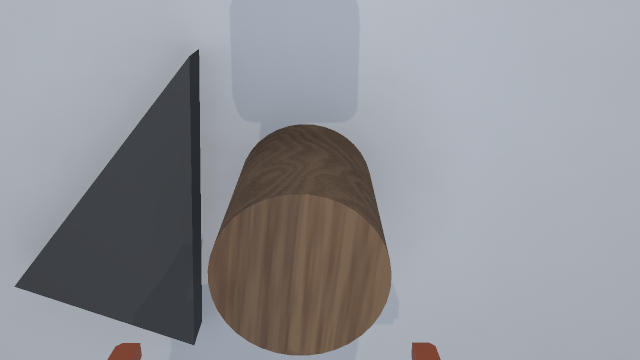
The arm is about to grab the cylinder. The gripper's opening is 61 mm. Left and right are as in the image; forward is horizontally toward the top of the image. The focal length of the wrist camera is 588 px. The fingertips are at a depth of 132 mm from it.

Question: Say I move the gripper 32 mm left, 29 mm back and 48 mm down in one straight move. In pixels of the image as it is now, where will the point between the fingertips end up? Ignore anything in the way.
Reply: (189, 331)

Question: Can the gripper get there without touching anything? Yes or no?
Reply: No

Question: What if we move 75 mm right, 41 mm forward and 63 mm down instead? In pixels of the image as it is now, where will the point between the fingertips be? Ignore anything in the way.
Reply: (536, 106)

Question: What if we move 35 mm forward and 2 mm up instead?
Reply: (271, 207)

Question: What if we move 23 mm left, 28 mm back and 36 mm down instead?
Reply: (210, 352)

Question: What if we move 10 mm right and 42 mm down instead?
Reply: (320, 259)

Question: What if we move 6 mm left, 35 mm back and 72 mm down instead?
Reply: (277, 307)

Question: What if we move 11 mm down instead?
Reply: (279, 321)

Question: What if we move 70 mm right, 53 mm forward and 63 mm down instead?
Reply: (523, 64)
